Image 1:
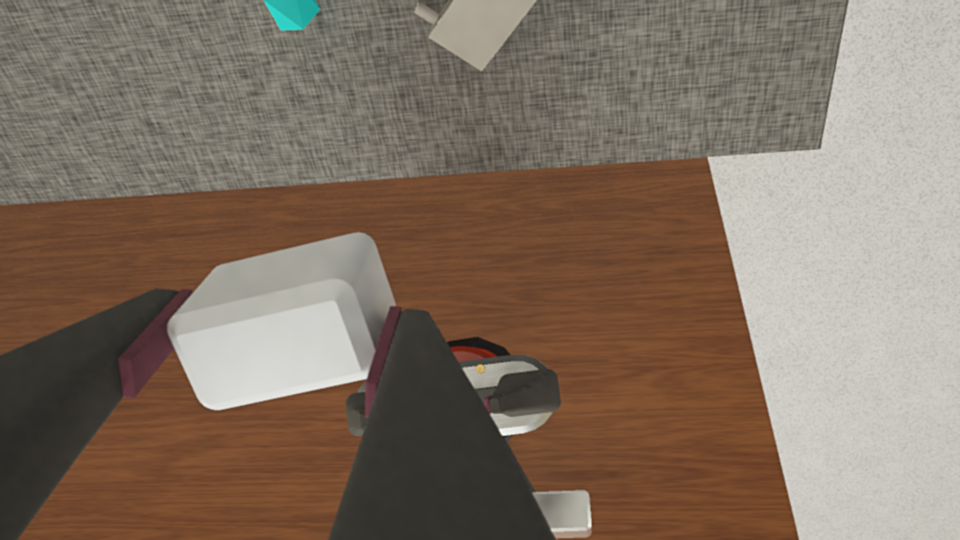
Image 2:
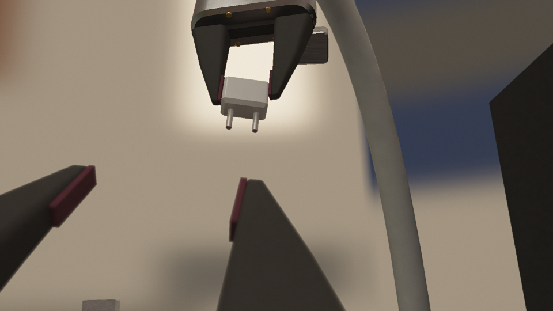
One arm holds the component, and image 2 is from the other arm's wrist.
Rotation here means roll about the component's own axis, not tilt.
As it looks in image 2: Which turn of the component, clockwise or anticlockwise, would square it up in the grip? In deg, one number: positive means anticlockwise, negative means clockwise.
19
